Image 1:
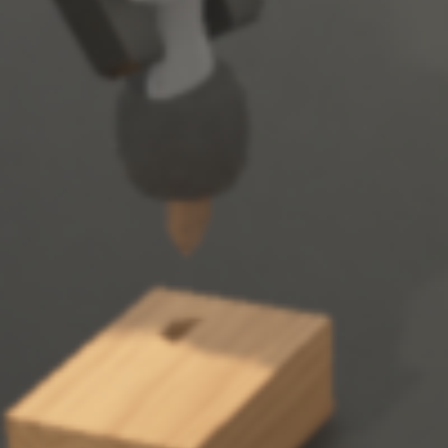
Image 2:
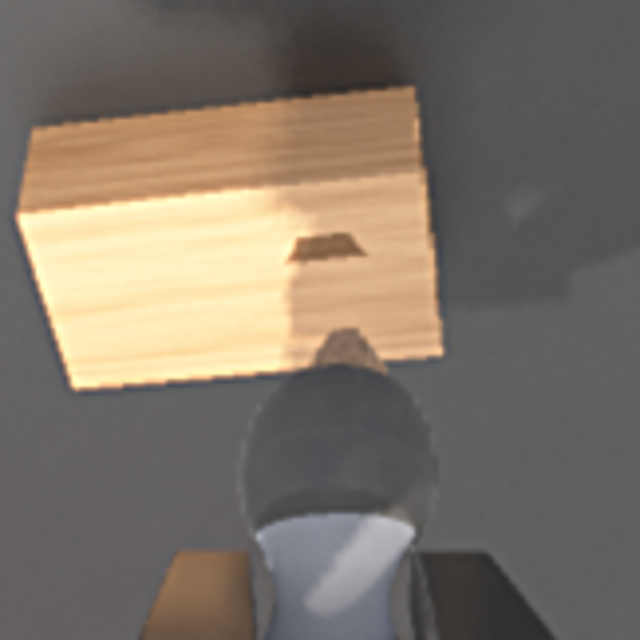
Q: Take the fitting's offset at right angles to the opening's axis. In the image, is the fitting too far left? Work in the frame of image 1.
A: No
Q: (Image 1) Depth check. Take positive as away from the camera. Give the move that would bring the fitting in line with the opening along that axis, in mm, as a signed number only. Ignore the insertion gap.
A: -1.0
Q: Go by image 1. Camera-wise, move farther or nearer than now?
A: Nearer
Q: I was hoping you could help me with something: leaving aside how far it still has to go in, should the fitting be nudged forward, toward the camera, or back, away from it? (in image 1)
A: forward
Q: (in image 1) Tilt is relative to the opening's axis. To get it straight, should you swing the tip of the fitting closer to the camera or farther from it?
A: closer
